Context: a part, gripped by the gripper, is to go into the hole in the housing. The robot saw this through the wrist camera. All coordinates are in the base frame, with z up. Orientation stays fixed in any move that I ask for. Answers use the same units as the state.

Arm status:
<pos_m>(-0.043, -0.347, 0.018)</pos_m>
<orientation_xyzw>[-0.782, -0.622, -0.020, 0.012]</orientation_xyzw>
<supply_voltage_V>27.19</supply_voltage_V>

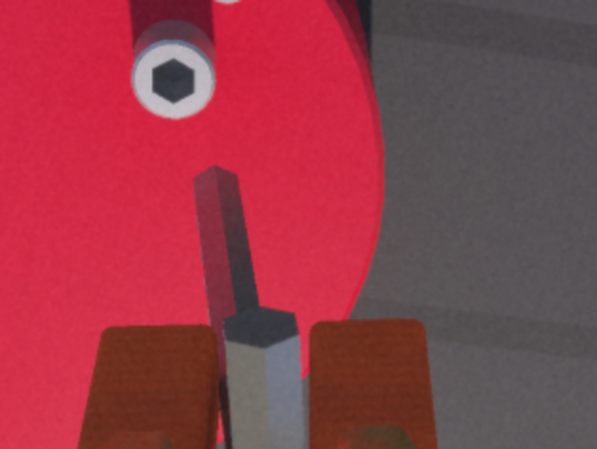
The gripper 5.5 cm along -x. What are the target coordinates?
(-0.098, -0.347, 0.018)
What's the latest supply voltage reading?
27.19 V
